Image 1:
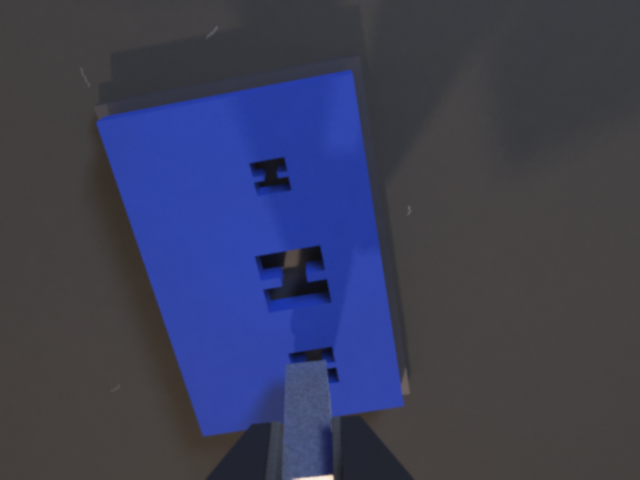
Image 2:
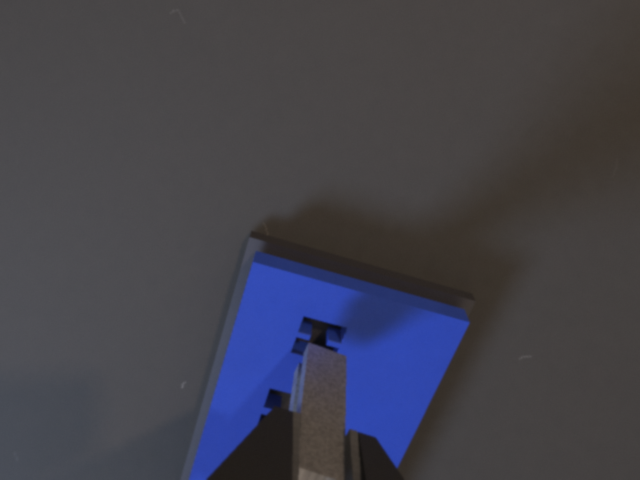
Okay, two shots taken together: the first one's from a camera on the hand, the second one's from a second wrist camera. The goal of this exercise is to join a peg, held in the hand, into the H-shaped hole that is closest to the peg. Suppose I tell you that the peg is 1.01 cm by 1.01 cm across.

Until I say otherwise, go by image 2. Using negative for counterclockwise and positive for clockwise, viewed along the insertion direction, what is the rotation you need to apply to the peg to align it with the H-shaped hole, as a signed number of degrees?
-4°

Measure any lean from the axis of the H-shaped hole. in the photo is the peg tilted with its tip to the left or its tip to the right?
right

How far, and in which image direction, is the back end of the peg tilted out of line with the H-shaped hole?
2° to the left

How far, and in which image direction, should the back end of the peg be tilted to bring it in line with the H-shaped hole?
2° to the right

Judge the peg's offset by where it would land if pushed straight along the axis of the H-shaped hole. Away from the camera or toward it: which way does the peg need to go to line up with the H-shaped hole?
toward
